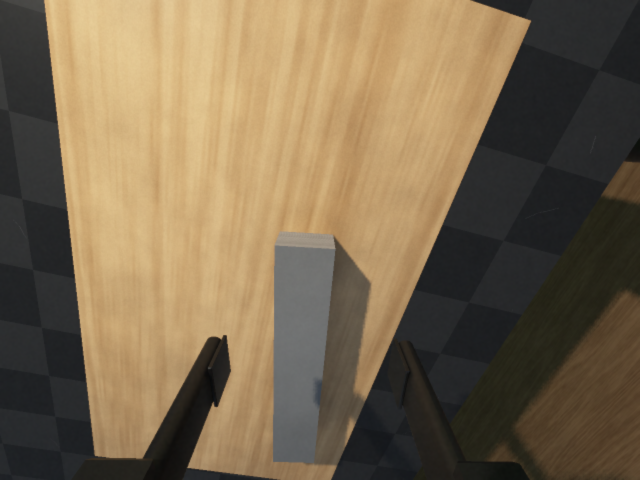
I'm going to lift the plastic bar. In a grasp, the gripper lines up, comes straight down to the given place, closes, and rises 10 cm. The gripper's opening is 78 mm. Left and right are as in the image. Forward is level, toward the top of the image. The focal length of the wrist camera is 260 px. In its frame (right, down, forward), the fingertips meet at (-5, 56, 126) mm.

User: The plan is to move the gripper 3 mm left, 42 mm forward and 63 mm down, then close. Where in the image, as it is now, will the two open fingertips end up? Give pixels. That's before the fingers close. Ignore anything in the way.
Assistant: (245, 228) and (366, 231)

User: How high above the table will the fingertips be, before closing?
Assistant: 5 mm

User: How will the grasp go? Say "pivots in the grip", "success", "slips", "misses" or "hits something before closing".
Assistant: success

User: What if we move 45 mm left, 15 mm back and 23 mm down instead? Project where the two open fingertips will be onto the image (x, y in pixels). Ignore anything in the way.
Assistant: (167, 343) and (301, 345)

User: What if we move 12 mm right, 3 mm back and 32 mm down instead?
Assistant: (266, 315) and (395, 318)
